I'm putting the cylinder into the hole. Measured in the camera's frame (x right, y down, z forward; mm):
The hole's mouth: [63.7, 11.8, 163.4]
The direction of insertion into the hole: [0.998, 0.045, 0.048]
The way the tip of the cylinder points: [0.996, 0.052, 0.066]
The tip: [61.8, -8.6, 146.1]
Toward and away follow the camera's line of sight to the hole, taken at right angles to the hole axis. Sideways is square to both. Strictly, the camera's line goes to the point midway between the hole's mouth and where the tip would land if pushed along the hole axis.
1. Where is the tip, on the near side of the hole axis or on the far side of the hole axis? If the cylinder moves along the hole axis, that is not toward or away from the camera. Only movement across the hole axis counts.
near side

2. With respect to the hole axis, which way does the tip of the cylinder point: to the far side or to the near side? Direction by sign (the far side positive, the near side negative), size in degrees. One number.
+1.1

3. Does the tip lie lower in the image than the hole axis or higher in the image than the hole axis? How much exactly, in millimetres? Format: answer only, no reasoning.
20.5 mm higher
